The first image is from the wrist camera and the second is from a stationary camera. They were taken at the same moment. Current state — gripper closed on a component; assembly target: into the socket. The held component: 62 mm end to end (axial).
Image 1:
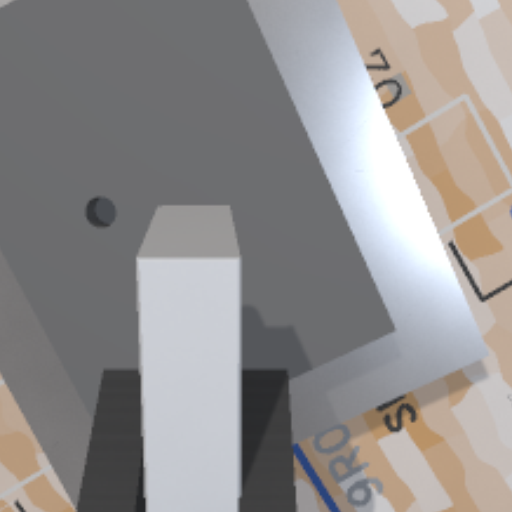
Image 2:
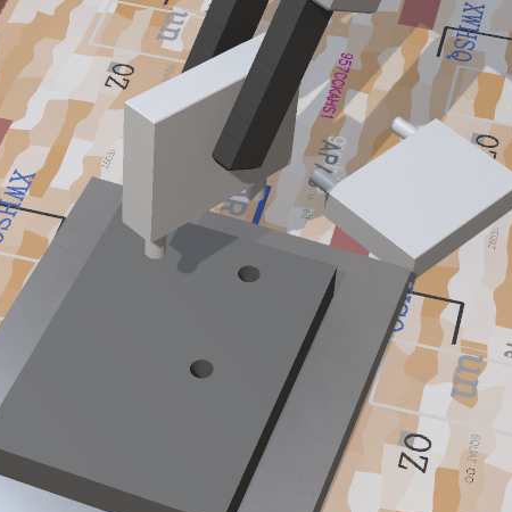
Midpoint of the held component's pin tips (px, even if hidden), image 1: (197, 339)
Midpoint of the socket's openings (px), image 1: (141, 292)
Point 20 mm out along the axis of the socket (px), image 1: (130, 305)
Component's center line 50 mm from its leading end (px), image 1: (193, 440)
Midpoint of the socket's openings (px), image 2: (226, 320)
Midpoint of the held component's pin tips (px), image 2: (206, 224)
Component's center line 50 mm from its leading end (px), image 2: (214, 103)
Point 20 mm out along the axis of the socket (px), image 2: (227, 282)
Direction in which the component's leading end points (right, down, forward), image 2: [-0.05, 0.70, 0.71]
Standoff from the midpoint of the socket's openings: 31.8 mm
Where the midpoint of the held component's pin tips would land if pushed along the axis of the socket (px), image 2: (205, 285)
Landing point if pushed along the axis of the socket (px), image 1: (204, 312)
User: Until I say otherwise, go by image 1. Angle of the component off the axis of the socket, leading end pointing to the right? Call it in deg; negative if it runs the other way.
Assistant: -3
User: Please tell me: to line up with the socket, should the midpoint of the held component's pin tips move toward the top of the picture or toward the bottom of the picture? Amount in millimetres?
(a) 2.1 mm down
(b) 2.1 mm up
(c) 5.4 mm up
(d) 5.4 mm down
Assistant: c
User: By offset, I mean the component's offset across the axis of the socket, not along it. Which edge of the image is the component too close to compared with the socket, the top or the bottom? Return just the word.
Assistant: bottom
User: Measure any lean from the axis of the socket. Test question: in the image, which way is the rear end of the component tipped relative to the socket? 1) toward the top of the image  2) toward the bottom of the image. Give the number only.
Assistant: 2
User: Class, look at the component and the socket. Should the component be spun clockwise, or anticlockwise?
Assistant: anticlockwise
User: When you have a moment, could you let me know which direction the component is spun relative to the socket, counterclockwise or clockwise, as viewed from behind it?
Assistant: Clockwise
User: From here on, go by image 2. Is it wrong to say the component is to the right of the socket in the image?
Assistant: Yes
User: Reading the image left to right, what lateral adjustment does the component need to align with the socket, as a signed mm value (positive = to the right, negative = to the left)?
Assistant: +7.5 mm
